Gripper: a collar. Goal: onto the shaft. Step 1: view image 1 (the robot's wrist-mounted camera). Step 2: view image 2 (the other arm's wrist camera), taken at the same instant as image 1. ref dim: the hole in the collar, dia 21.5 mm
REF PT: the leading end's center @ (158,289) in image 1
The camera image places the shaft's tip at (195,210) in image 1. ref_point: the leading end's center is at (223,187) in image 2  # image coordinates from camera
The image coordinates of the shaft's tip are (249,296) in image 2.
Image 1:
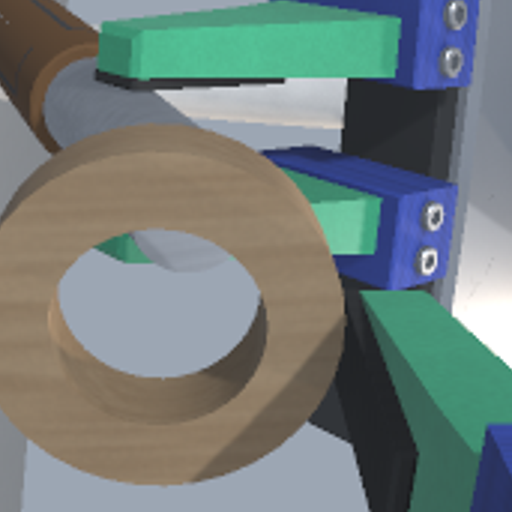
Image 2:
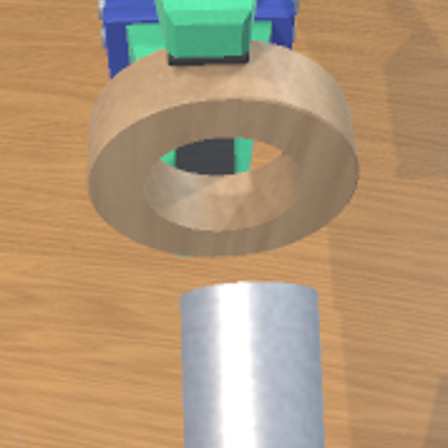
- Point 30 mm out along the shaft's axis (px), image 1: (297,310)
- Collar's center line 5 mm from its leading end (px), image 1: (158,309)
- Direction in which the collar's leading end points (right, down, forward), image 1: [0.02, -0.23, 0.97]
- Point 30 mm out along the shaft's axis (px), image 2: (241,66)
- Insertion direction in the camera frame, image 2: [0.04, 0.99, -0.14]
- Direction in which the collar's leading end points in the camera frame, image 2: [0.07, 0.89, -0.44]
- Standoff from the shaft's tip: 16.7 mm
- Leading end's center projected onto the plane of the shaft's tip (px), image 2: (227,310)
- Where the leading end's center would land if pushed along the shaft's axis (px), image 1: (117,234)

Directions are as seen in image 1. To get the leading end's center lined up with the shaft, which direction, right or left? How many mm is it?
9.9 mm right

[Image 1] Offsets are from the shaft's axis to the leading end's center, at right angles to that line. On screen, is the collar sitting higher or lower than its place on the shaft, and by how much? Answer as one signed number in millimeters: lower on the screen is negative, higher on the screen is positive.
-2.1 mm

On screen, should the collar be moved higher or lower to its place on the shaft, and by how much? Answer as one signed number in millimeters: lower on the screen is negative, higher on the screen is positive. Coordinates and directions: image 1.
+2.1 mm

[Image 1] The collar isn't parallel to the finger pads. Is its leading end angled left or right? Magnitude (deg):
0°

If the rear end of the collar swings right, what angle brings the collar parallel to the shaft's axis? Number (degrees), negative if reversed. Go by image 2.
1

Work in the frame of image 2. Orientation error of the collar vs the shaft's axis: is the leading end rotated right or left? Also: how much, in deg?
1° right

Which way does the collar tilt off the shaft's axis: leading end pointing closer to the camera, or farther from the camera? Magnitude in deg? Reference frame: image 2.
18° closer

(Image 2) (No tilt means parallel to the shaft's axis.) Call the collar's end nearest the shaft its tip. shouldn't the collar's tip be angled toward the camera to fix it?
no
